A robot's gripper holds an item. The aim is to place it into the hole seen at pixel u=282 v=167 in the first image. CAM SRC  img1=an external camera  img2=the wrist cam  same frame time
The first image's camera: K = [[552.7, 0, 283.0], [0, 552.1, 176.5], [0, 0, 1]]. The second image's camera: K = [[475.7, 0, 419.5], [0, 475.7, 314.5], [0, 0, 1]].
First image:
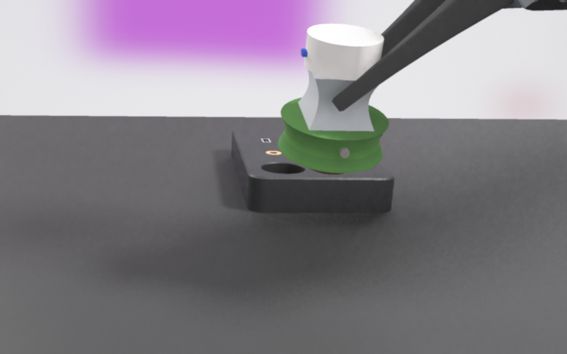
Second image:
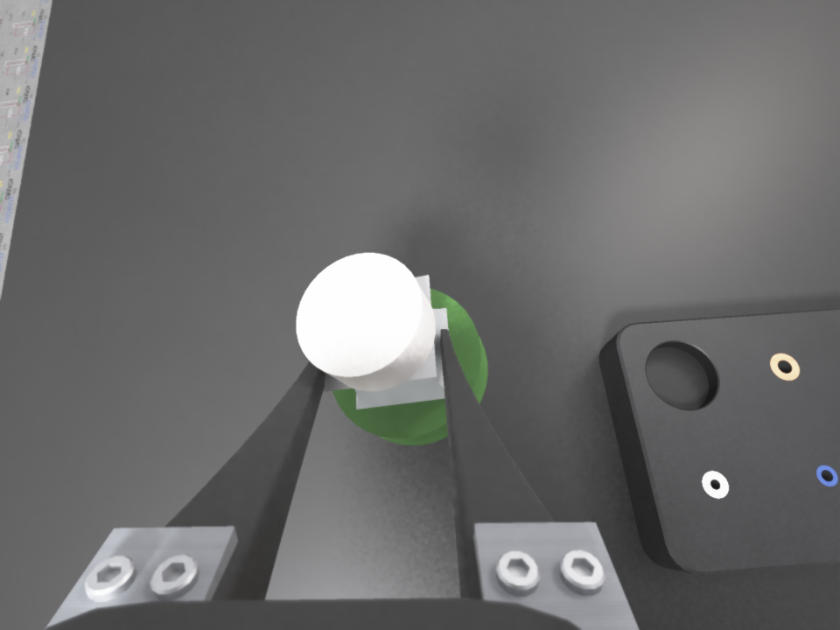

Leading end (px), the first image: (328, 161)
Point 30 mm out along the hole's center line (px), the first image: (285, 123)
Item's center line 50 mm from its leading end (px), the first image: (342, 56)
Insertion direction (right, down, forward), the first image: [-0.05, 0.96, 0.27]
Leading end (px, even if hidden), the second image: (421, 377)
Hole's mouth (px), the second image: (682, 374)
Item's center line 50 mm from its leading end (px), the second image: (371, 326)
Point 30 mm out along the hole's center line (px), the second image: (724, 351)
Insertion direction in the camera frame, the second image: [0.01, 0.39, 0.92]
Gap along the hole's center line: 32 mm
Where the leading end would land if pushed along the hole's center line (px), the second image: (421, 398)
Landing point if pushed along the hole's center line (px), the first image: (323, 226)

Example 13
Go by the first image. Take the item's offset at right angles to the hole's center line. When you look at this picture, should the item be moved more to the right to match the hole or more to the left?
left

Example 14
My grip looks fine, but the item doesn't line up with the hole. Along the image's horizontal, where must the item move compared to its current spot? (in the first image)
To the left of it.

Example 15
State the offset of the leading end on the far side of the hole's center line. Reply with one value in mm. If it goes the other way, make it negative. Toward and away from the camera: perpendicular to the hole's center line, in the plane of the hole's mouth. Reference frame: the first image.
-106

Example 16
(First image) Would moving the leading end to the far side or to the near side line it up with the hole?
Far side

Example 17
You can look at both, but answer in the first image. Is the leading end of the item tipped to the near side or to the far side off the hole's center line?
Far side

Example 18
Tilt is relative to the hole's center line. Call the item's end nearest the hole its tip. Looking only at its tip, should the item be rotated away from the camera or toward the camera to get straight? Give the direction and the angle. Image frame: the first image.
Toward the camera, 14°

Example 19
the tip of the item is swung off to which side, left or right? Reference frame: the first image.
left

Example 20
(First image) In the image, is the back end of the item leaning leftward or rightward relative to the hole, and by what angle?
Rightward, 2°

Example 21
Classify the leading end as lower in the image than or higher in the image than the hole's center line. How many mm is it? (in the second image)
Lower, 10 mm
